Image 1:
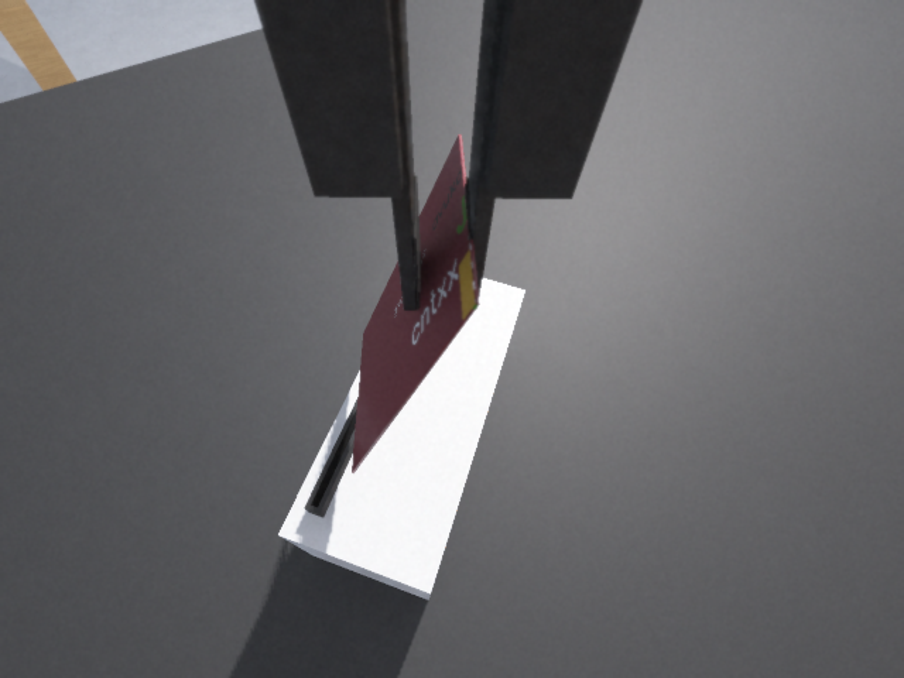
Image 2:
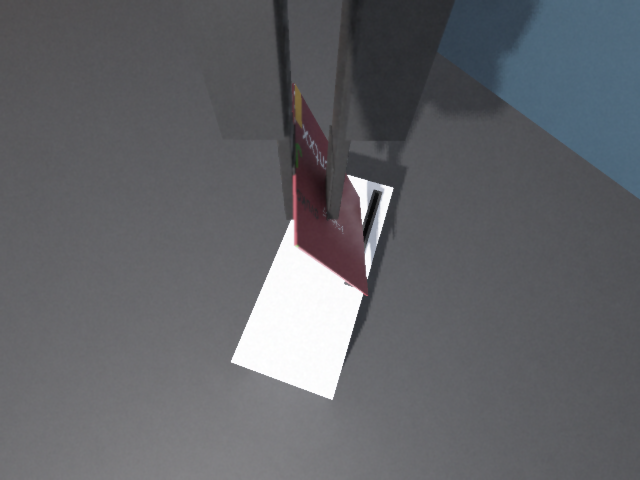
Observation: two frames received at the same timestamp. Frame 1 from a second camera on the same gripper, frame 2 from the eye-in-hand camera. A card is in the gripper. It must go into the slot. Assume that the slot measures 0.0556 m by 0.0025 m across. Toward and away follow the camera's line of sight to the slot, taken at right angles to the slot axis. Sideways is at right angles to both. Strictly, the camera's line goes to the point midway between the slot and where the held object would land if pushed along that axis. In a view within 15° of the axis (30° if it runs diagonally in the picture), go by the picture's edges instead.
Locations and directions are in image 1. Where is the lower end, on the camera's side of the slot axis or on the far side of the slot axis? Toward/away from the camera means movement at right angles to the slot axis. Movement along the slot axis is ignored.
far side
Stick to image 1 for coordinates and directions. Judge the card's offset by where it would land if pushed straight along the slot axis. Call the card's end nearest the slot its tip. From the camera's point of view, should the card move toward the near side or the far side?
Toward the near side.
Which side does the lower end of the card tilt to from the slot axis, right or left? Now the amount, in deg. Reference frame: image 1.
21.7° left
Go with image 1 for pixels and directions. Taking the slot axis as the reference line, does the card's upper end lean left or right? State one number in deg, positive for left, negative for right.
-21.7
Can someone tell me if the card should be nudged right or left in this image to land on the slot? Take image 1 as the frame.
It should be nudged left.
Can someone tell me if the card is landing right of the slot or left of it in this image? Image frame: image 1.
It's landing right of it.
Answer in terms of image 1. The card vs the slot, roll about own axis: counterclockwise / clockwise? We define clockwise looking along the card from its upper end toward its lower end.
counterclockwise
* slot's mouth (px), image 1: [352, 426]
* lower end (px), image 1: [359, 396]
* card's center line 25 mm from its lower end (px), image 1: [380, 358]
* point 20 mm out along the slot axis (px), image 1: [343, 402]
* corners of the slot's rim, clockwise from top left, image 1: [380, 358], [386, 360], [317, 507], [310, 505]
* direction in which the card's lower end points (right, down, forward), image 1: [-0.41, 0.55, 0.72]
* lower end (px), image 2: [363, 244]
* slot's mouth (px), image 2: [364, 233]
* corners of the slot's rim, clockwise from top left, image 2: [375, 192], [379, 193], [352, 280], [348, 278]
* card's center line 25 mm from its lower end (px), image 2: [350, 227]
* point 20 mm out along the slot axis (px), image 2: [370, 215]
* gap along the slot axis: 5.2 mm
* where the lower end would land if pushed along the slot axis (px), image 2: [361, 248]
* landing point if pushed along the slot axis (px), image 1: [360, 402]
